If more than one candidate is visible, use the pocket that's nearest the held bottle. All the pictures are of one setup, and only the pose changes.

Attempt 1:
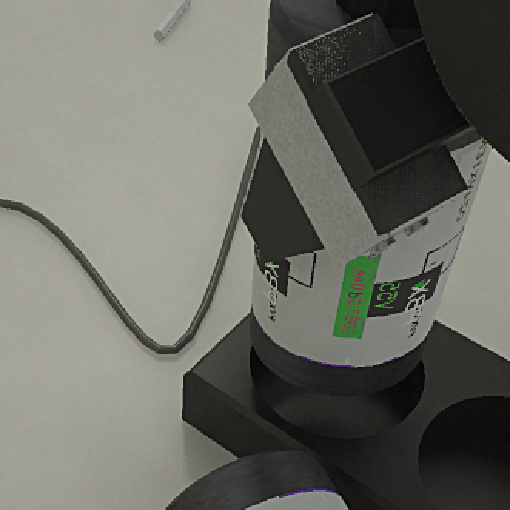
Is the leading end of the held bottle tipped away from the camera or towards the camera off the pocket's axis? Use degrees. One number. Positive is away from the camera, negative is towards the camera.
-2.2
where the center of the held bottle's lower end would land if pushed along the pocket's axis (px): (328, 360)

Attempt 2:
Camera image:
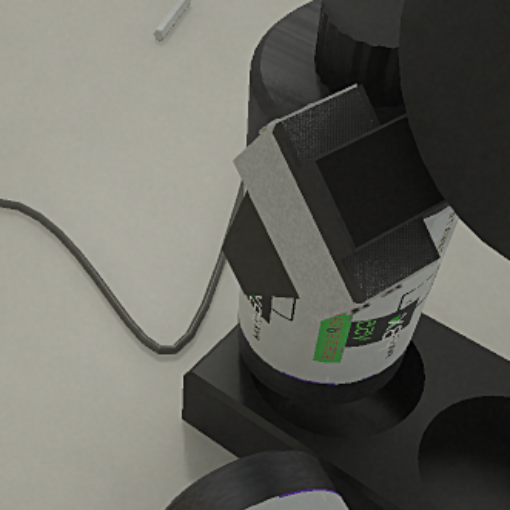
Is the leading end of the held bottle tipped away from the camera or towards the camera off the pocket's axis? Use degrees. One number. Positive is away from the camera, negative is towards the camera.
6.6
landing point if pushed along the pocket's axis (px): (317, 347)
